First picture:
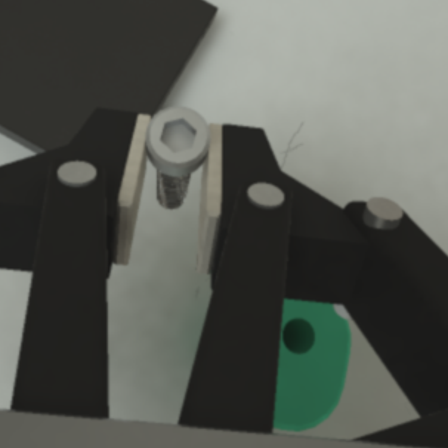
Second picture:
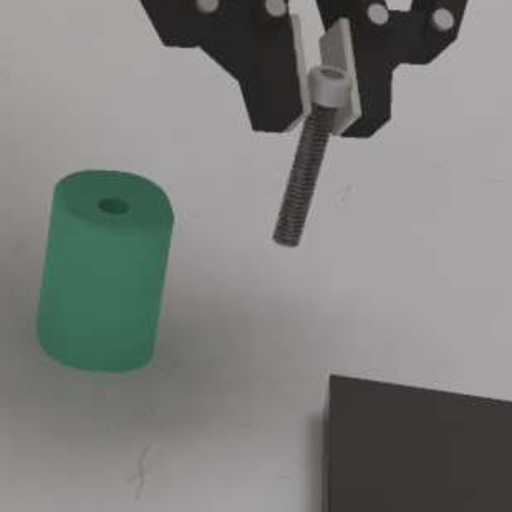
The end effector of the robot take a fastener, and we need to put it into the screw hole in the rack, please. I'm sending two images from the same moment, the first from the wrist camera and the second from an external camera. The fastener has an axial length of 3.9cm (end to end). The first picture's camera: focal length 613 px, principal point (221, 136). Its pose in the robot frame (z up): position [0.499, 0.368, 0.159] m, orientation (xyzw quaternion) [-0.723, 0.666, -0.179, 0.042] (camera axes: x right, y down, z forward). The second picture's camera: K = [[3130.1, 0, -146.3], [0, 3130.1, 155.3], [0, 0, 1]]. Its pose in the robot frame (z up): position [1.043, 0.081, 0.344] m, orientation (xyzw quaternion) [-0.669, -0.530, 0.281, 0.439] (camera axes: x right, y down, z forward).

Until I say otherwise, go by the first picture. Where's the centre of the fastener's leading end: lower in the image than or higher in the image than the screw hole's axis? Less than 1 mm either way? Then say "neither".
Higher
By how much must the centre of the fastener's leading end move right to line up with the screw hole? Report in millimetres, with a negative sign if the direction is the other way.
27.1
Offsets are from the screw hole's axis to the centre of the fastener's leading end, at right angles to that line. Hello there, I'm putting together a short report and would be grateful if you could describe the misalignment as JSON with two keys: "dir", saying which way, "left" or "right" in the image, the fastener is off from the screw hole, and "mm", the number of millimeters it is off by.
{"dir": "left", "mm": 27.1}
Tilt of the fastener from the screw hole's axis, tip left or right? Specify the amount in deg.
Right, 6 degrees
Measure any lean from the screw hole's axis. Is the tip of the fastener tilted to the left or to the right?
The tip is tilted to the right.
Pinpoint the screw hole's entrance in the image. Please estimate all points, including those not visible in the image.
(298, 335)
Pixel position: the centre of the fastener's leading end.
(171, 195)
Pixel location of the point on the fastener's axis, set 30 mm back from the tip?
(176, 153)
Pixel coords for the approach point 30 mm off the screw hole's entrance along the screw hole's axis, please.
(359, 336)
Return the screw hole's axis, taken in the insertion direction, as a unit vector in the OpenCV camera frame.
[-0.20, 0.30, 0.93]
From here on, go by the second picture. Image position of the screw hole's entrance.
(113, 206)
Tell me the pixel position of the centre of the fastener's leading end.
(285, 241)
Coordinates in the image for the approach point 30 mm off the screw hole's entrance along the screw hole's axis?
(131, 80)
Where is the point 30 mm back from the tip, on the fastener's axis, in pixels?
(321, 113)
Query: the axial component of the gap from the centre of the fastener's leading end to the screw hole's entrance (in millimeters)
3.6 mm
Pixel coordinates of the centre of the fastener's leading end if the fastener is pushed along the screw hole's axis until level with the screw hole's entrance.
(282, 256)
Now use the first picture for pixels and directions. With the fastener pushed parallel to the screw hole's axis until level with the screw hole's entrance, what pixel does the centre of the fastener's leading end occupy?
(168, 199)
